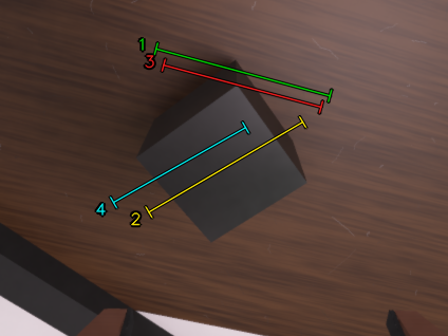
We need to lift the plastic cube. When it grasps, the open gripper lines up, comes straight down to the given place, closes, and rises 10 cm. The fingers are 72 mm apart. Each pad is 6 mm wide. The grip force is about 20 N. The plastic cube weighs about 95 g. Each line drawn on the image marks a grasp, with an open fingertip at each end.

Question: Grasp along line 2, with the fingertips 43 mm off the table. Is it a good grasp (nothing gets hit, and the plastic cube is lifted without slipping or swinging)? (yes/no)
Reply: yes
